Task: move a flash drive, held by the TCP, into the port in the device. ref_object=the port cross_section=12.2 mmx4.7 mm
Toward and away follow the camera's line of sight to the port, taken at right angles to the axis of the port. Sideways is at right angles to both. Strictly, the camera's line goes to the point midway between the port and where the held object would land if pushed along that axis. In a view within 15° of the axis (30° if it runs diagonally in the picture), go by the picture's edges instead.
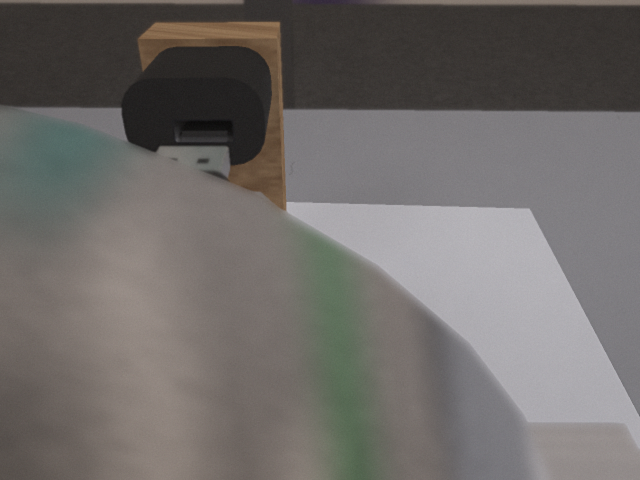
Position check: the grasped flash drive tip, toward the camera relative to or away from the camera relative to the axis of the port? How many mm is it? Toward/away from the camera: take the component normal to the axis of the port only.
3.9 mm toward
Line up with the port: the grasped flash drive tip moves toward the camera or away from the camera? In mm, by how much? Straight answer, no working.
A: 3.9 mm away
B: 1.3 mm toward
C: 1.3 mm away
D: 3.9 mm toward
A
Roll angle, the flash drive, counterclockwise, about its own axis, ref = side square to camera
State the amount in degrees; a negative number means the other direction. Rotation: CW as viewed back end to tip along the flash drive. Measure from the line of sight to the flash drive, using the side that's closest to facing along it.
26
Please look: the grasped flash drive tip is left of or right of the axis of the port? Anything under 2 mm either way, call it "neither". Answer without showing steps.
neither
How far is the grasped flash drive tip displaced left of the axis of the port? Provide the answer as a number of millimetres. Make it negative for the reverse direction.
-0.4
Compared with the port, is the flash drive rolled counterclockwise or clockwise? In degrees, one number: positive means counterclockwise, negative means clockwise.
0
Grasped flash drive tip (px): (195, 157)
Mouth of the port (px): (203, 131)
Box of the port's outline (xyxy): [172, 120, 233, 142]
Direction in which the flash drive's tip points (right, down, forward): [0.00, -0.56, 0.83]
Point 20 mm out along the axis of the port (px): (186, 172)
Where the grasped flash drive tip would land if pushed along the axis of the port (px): (212, 116)
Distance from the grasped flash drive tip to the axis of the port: 3.9 mm
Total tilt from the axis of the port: 2°
